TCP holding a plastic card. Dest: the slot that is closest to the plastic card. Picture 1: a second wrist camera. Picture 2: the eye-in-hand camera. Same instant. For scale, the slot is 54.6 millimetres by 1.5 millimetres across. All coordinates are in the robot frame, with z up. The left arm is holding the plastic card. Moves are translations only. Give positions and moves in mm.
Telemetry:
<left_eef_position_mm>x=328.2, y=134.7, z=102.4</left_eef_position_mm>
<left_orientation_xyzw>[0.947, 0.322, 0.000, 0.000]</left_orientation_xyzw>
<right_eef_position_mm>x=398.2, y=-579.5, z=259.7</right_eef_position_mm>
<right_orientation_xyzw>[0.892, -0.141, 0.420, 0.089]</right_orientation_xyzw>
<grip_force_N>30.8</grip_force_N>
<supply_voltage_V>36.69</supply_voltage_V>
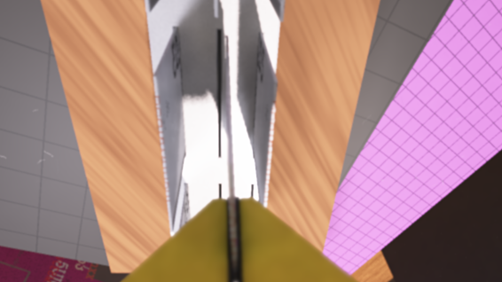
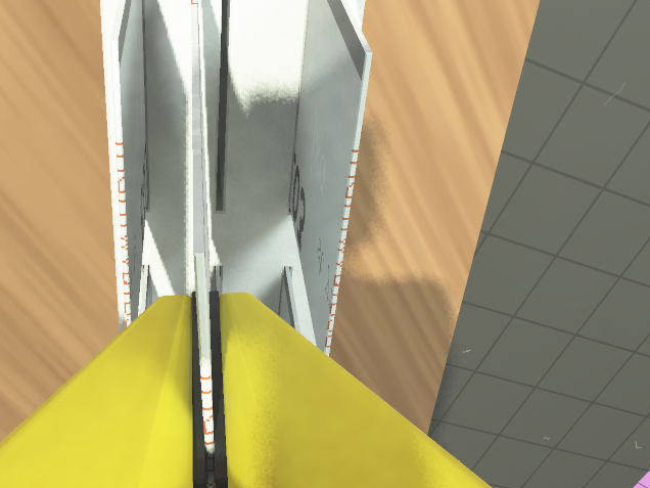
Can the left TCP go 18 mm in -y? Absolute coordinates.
x=328.2, y=116.7, z=102.4
